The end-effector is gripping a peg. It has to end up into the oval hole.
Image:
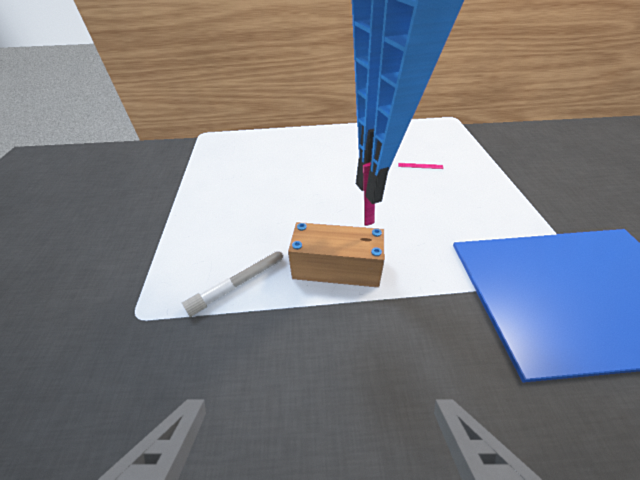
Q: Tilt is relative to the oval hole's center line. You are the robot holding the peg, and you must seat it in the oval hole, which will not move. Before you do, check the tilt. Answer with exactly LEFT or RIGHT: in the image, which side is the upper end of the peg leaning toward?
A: LEFT
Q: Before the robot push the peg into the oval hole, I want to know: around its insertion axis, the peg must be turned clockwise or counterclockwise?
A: Clockwise
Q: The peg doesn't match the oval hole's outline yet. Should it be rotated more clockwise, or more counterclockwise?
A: It should be rotated more clockwise.
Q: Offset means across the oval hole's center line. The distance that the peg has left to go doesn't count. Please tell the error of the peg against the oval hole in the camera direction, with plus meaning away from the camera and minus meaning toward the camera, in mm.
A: +2.6 mm
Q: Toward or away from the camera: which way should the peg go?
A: Toward the camera
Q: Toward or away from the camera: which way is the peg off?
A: Away from the camera
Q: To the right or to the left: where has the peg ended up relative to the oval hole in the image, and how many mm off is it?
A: To the right, 1.1 mm
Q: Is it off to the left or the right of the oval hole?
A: right
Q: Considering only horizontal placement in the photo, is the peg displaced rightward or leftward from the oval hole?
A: It's displaced rightward.
